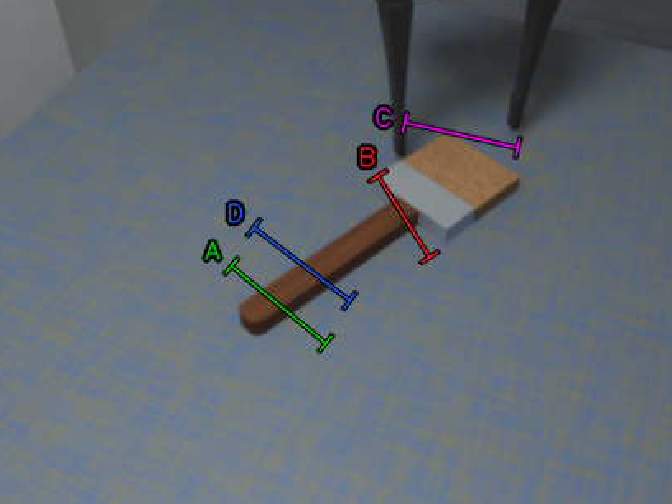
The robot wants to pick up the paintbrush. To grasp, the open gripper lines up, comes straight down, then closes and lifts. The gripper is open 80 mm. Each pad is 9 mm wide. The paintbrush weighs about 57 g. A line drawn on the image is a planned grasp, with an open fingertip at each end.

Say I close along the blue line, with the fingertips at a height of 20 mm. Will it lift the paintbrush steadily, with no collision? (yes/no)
no
